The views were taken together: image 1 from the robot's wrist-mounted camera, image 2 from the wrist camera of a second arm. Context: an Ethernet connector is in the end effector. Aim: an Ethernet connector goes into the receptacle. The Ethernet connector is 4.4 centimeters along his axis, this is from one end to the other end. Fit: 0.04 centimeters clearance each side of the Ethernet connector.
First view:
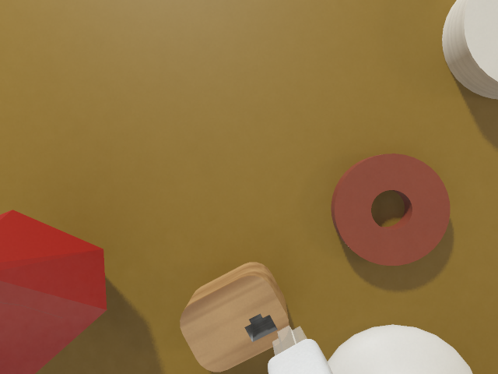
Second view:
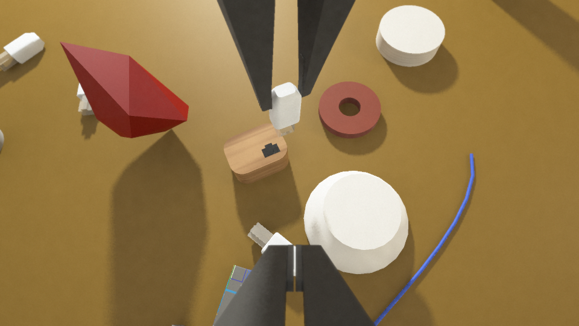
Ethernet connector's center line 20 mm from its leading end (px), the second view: (284, 114)
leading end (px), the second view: (284, 130)
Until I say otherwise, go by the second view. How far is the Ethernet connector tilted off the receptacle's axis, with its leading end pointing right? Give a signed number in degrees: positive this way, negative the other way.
-4
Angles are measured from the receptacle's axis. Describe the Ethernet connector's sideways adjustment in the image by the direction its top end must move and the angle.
Left, 4°
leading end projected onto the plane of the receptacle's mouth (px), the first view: (286, 316)
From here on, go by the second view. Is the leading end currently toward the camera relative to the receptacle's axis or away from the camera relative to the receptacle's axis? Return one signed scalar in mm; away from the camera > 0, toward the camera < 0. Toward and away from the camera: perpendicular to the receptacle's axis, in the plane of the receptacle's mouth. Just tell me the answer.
2.6
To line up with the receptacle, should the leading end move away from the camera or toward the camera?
toward
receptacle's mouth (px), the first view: (261, 328)
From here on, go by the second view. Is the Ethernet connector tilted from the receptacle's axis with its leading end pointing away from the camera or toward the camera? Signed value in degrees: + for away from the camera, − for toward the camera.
-1
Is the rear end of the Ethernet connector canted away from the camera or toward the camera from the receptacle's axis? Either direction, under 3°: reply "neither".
neither
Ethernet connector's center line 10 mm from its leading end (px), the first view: (295, 356)
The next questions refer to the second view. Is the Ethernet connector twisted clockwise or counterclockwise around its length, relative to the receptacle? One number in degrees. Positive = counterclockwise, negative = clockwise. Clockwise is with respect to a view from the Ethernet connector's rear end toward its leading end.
1
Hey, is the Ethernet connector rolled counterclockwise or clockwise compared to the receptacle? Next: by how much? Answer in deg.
counterclockwise, 1°
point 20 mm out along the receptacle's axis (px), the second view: (267, 137)
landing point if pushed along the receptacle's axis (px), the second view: (286, 144)
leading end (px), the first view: (290, 341)
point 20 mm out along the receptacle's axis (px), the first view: (260, 355)
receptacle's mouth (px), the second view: (270, 150)
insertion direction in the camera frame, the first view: [0.07, -0.03, 1.00]
